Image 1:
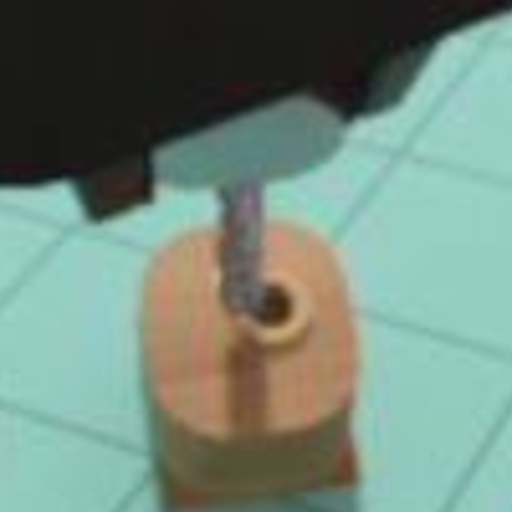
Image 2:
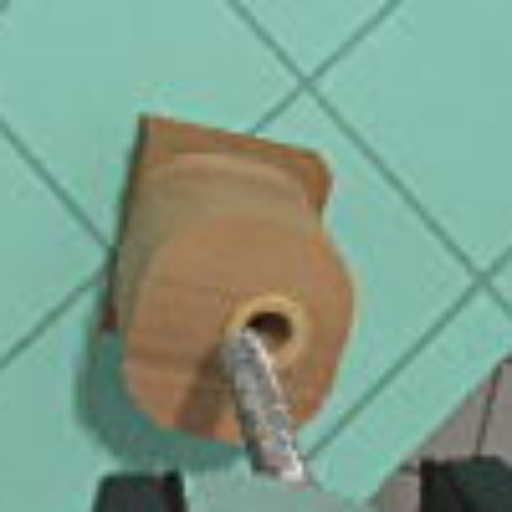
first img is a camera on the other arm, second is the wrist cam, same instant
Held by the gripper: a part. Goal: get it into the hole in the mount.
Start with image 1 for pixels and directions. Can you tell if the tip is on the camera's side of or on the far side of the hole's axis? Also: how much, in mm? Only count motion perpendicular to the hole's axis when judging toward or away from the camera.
camera's side, 1 mm
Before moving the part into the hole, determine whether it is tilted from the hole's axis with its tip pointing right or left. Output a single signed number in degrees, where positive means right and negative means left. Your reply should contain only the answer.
1
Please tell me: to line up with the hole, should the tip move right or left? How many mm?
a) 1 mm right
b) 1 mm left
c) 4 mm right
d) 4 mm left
c
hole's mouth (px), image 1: (271, 305)
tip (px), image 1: (241, 299)
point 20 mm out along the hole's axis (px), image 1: (274, 235)
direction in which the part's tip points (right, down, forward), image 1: [-0.03, 0.40, 0.91]
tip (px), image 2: (241, 348)
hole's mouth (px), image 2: (268, 335)
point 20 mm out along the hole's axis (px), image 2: (298, 418)
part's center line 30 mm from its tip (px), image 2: (283, 485)
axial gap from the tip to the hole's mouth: 4 mm
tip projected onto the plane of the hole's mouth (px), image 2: (236, 332)
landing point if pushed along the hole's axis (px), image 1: (241, 313)
